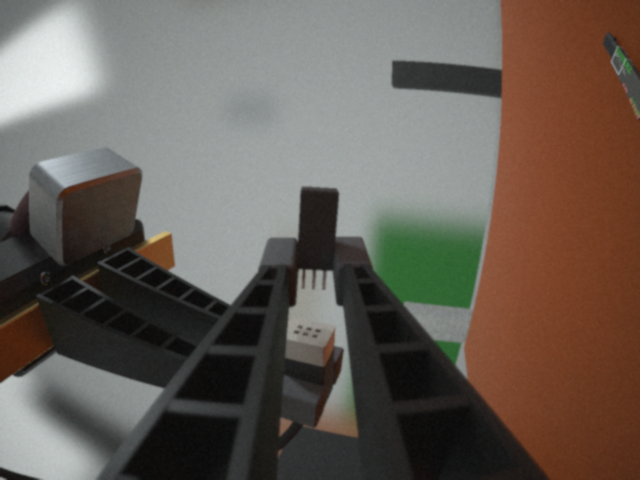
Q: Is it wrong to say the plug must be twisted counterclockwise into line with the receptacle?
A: Yes

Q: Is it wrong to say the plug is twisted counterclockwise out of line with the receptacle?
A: No

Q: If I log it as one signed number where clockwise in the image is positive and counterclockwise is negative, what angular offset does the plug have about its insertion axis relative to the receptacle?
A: -20°

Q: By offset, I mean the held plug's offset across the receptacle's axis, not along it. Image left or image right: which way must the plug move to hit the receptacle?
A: Image left

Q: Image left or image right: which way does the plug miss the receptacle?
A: Image right

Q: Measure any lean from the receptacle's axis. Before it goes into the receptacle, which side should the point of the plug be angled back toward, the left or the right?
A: It should be angled back toward the right.

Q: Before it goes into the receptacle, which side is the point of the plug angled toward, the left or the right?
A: It's angled toward the left.

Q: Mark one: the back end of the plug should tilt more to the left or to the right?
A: left

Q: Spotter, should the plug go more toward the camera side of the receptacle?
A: Yes

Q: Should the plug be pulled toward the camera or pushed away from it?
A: pulled

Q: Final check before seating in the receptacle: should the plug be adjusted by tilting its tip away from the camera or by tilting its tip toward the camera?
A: It should be adjusted by tilting its tip 4° away from the camera.

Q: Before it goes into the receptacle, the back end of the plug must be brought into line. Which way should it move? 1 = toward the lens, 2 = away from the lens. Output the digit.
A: 1

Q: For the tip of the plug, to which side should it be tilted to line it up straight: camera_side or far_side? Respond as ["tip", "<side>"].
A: ["tip", "far_side"]
